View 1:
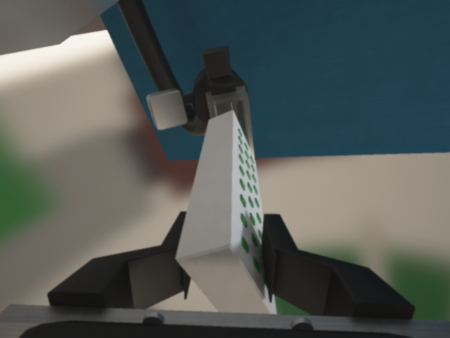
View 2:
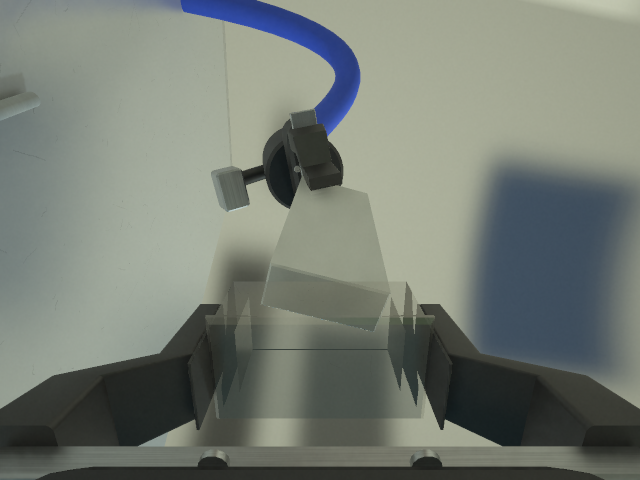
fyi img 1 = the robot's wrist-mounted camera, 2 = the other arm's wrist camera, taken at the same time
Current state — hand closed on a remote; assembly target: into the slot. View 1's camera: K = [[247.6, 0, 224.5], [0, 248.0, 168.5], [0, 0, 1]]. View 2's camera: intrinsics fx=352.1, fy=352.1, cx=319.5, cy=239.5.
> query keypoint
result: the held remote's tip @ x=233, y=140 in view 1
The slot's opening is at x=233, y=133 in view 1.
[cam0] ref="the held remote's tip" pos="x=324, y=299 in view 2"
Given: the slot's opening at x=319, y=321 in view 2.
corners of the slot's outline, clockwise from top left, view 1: x=215, y=106, x=242, y=101, x=249, y=156, x=225, y=161
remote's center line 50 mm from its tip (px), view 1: x=232, y=177
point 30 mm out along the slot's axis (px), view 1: x=238, y=147
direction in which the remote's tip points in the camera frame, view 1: [0.03, -0.53, 0.85]
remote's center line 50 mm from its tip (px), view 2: x=328, y=242
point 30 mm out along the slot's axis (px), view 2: x=319, y=283
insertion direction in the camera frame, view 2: [0.00, 0.31, -0.95]
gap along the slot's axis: 12 mm
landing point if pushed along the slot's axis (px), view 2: x=324, y=316
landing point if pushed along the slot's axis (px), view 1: x=231, y=135
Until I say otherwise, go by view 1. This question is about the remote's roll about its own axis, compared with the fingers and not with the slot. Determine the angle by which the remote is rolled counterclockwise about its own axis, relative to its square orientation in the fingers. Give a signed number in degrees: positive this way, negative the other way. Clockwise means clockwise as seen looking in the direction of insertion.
24
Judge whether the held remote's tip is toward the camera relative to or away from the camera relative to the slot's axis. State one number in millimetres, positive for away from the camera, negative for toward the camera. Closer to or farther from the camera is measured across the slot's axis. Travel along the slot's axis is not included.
1
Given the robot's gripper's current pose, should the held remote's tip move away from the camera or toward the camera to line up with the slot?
toward
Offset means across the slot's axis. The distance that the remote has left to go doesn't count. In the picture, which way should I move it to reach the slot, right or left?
right
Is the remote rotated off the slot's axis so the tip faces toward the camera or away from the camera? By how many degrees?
toward, 2°
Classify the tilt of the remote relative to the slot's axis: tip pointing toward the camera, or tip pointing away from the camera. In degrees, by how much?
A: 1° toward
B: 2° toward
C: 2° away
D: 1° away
B
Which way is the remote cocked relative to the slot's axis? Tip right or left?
right
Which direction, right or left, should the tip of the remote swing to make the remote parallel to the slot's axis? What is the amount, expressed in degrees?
left, 7°
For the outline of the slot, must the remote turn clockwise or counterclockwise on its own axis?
clockwise
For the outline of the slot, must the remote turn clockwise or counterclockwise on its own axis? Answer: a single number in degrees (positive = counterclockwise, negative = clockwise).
-15
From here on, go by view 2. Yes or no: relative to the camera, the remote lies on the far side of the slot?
No
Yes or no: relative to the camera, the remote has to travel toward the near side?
No
